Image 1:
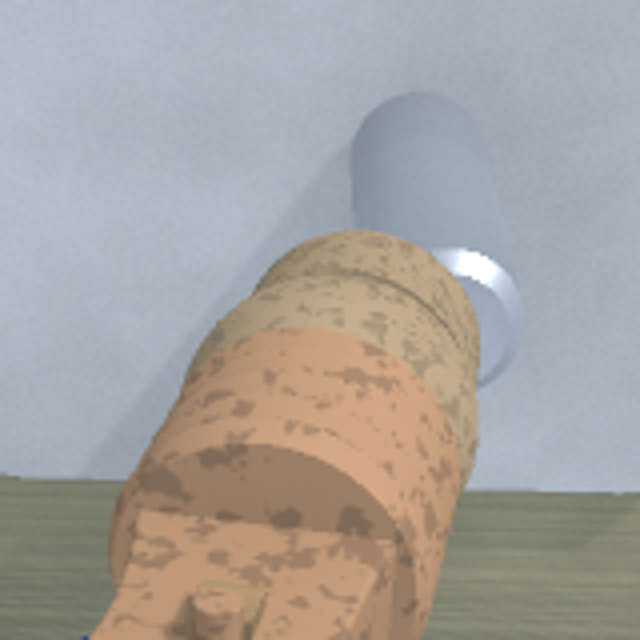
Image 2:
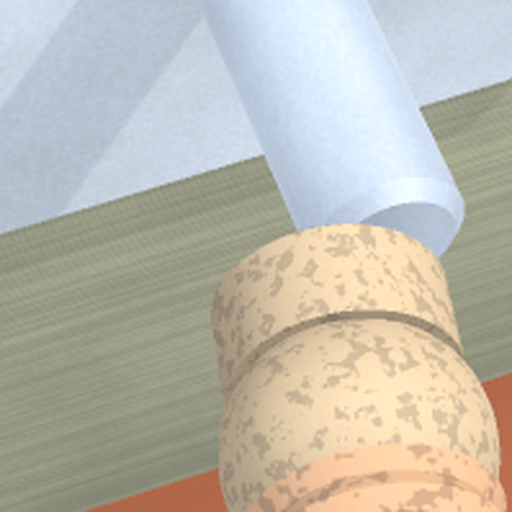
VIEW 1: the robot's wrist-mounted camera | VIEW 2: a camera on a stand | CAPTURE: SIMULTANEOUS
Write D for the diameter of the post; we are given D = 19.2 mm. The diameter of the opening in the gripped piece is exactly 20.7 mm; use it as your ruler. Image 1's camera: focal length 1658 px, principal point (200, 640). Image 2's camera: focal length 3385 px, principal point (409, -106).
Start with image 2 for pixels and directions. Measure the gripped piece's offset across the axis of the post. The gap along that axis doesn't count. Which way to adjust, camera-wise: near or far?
Far.
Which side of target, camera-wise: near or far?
Near.
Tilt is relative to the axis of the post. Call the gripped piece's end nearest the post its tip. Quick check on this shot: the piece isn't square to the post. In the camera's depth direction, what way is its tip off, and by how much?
Away from the camera, 5°
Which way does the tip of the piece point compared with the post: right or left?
Right
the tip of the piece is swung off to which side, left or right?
right
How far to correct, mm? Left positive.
-9 mm
